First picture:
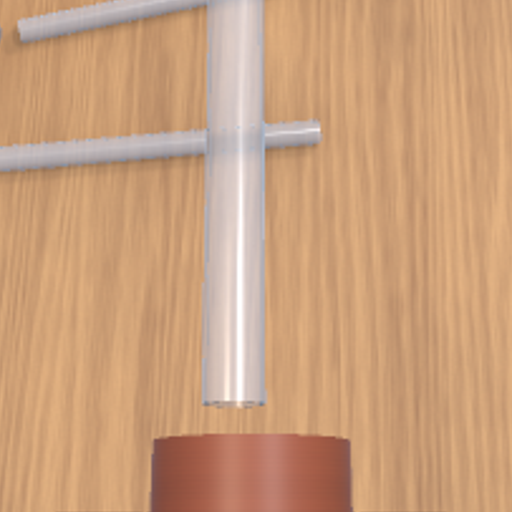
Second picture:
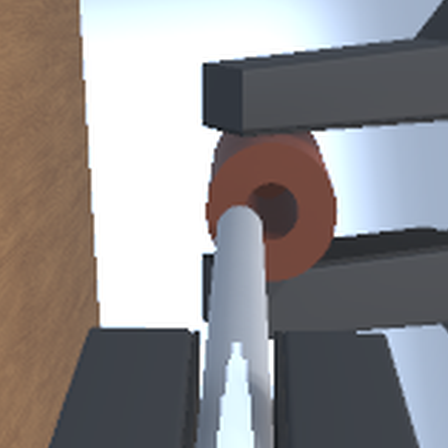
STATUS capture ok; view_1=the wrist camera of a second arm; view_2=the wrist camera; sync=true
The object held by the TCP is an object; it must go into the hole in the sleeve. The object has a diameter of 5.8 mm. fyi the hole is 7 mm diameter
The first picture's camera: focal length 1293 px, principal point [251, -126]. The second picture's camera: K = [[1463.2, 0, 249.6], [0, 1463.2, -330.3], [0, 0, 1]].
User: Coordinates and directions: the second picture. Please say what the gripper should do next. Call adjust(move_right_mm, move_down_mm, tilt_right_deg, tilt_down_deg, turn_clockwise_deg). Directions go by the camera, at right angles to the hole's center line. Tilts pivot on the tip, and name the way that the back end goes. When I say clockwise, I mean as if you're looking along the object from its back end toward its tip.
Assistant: adjust(4.1, -1.6, 0, 0, 0)
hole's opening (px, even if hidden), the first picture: [251, 441]
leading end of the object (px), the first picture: [233, 404]
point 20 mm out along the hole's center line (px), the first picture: [251, 209]
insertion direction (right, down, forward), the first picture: [0.00, 0.89, -0.46]
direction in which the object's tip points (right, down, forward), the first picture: [0.00, 0.89, -0.46]
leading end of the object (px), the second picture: [239, 229]
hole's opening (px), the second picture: [271, 211]
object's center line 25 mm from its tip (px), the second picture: [238, 275]
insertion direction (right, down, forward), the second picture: [0.00, 0.18, 0.98]
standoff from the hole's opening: 3.4 mm
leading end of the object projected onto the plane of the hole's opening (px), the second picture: [239, 224]
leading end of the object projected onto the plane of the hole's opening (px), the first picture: [233, 444]
